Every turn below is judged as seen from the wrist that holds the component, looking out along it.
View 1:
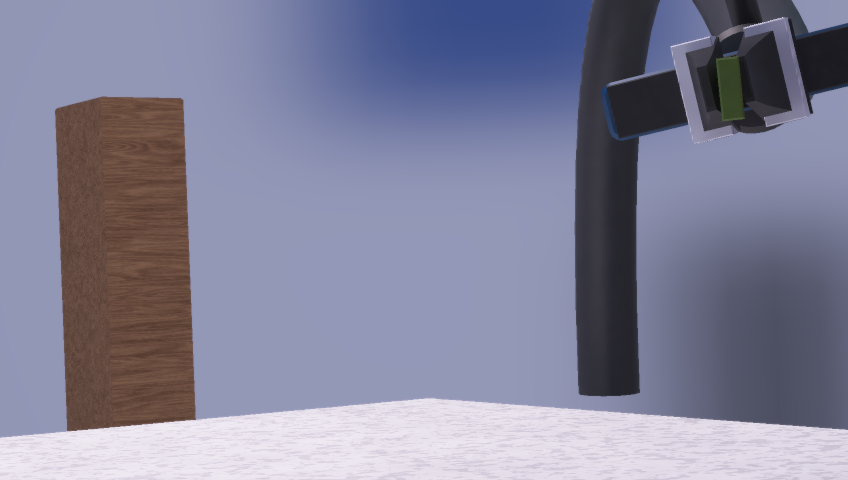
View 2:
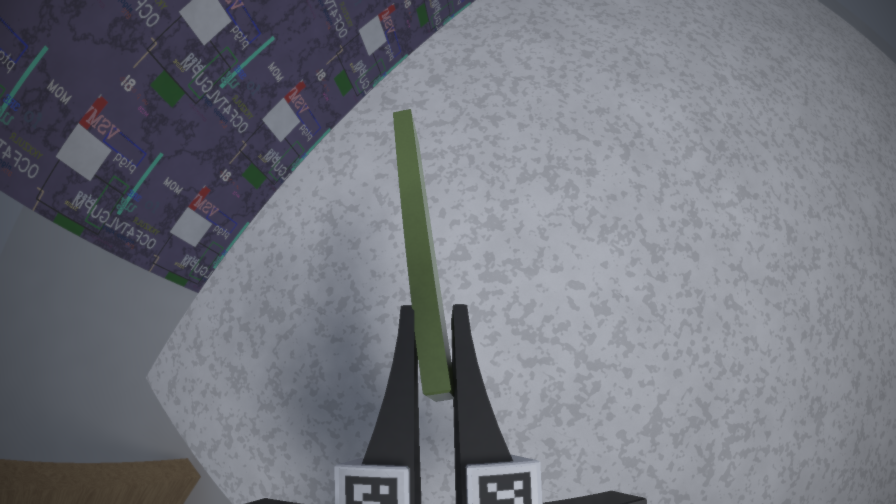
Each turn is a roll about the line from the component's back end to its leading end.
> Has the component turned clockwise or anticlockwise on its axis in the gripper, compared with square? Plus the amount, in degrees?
7 degrees anticlockwise
